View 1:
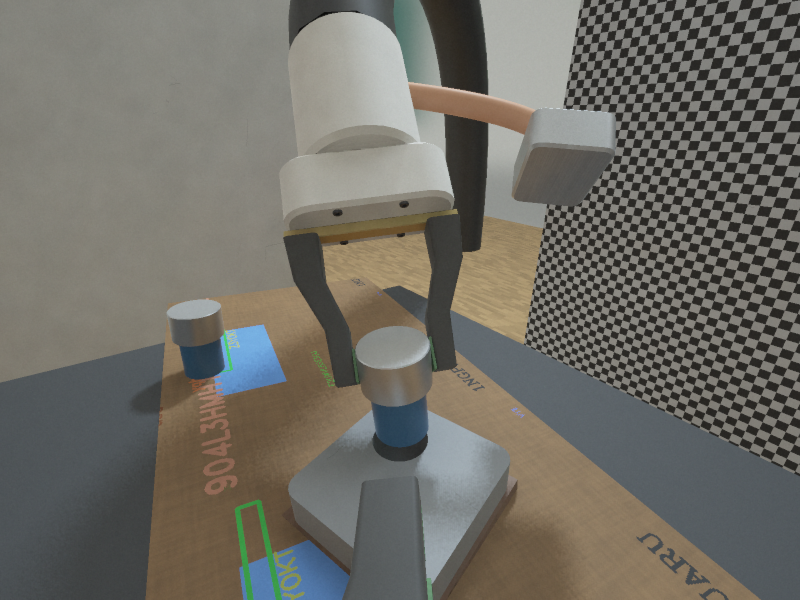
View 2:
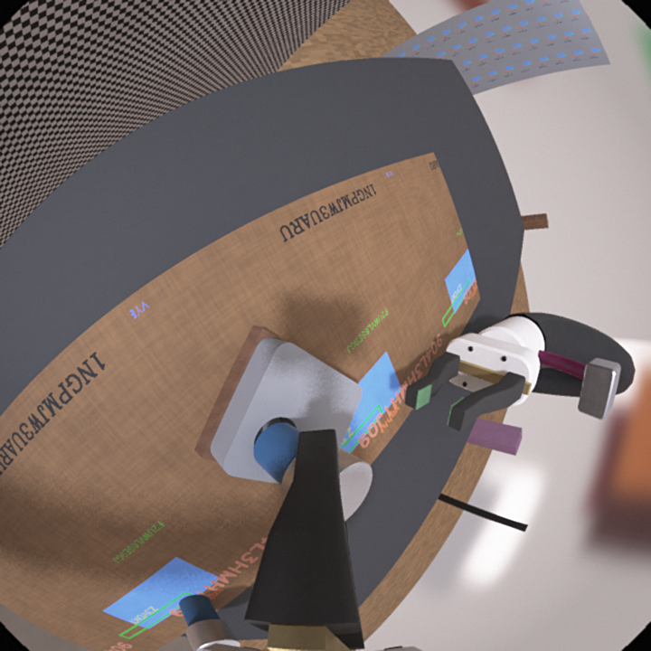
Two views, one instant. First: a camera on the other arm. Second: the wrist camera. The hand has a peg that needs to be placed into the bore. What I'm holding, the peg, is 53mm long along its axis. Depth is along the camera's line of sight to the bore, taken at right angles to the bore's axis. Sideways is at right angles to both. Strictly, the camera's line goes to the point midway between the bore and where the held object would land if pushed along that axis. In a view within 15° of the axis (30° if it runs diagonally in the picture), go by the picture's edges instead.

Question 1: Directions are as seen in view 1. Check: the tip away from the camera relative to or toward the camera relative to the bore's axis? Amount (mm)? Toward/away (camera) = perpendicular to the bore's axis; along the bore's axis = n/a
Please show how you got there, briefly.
View 1: tip at (401, 426), bore at (400, 439)
View 2: tip at (276, 445), bore at (276, 440)
Let g be the gap along the axis, d the offset away from view 1's camera, and s the offset to the right in view 1
s ≈ 1.2 mm
In view 1 it looks 6.5 mm out along the axis: 0.69 g + 0.72 d = 6.5
In view 2 it looks 1.4 mm out along the axis: 0.68 g - 0.41 d - 0.6 s = 1.4
Solving: g = 5.4 mm, d = 3.8 mm
Answer: Away, 3.8 mm
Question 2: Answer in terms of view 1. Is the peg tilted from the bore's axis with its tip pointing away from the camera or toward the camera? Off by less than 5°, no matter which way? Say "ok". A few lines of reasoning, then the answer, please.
Tip at (401, 426)
50 mm back along its center line: (392, 350)
If it were straight, that would be at (398, 349)
The difference has a component of 0.2 px toward the camera
At about 1.16 px/mm, that's 0.2 / 1.16 = 0.2 mm
Its rear end leans asin(0.2 / 50) = 0° that way
Answer: ok
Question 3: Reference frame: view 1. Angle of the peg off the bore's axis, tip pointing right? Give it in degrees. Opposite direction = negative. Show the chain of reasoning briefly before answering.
Tip at (401, 426)
50 mm back along its center line: (392, 350)
If it were straight, that would be at (398, 349)
The difference has a component of 5.9 px left
At about 2.06 px/mm, that's 5.9 / 2.06 = 2.9 mm
Its rear end leans asin(2.9 / 50) = 3° that way, so its tip points right
Answer: +3
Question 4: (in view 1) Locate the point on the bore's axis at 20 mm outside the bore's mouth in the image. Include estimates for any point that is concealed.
(398, 410)
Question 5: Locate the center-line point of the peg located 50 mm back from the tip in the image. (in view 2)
(341, 494)
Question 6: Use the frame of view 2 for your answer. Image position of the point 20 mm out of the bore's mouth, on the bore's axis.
(297, 455)
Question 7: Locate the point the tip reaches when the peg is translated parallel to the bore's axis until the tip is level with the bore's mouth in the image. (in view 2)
(270, 441)
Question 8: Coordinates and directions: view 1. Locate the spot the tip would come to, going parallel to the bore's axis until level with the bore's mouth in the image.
(402, 433)
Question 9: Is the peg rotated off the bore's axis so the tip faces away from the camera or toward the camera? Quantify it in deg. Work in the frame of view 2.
Toward, 3°
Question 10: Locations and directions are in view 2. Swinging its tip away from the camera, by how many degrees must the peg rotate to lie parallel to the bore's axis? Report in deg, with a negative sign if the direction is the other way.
+3
